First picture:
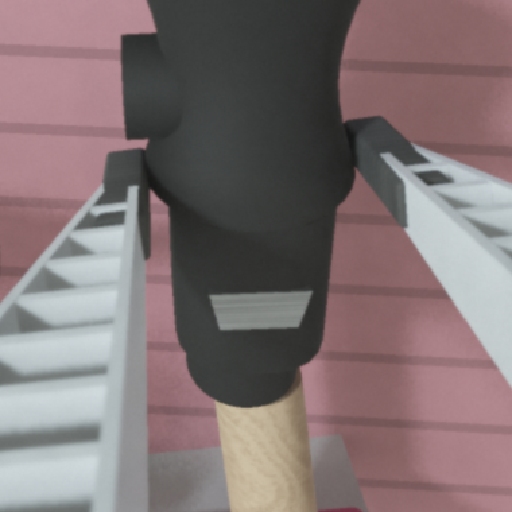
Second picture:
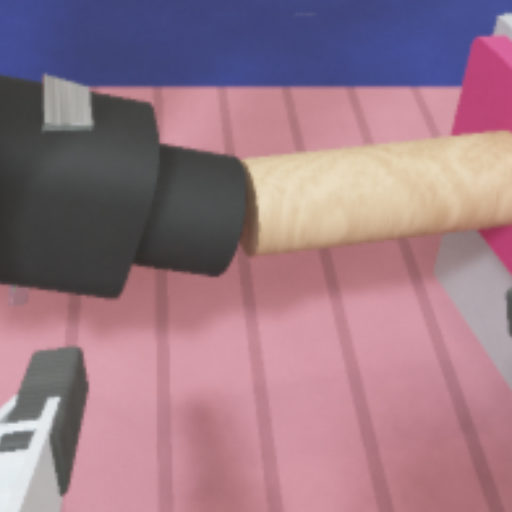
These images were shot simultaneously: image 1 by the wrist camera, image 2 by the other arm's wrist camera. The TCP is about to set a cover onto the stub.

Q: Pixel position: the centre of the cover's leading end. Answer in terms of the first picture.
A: (240, 359)
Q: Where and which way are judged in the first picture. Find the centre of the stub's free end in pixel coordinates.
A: (256, 375)
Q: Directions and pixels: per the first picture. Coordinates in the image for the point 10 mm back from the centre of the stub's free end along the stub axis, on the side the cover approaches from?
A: (251, 338)
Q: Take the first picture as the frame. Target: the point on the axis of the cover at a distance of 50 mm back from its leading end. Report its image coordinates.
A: (245, 194)
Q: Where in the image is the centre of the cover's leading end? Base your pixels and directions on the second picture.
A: (224, 216)
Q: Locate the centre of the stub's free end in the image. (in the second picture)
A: (244, 208)
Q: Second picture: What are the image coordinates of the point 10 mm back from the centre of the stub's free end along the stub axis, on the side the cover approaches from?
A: (200, 213)
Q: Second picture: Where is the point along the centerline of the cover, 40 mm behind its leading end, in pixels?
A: (40, 187)
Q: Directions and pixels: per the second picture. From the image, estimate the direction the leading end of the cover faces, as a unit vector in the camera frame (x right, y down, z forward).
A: [0.97, 0.15, 0.21]
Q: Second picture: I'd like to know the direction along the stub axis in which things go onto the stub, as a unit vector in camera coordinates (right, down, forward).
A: [0.98, -0.12, 0.13]
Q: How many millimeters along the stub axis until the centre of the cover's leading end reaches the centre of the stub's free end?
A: 5.4 mm
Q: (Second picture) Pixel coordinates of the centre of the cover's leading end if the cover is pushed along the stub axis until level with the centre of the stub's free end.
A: (249, 213)
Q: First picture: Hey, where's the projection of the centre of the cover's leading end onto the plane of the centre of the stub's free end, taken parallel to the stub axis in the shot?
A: (243, 378)
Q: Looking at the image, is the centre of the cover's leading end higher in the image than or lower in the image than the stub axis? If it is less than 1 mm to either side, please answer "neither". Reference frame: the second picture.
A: lower
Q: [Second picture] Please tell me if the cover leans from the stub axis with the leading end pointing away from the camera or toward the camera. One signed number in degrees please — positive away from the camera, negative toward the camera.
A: 5
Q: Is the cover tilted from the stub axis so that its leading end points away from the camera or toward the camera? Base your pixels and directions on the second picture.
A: away
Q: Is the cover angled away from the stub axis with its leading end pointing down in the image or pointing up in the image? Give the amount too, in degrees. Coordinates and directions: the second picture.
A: down, 15°
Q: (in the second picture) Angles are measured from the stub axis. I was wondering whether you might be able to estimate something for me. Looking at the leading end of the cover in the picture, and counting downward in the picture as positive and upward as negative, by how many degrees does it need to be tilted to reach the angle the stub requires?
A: -15°
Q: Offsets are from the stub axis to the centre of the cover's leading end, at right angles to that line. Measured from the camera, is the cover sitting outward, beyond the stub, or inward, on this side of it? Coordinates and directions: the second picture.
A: Inward
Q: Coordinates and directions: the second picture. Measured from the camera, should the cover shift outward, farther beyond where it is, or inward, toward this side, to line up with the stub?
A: Outward
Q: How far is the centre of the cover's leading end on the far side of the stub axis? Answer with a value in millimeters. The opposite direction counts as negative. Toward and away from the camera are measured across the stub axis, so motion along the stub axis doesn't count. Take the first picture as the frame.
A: -1.1
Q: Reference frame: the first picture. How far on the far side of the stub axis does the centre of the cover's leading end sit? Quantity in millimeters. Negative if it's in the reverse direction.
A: -1.1
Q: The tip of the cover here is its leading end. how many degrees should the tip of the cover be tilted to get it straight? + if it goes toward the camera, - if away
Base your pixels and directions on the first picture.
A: +15°
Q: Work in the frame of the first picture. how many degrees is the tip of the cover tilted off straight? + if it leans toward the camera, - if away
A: -15°
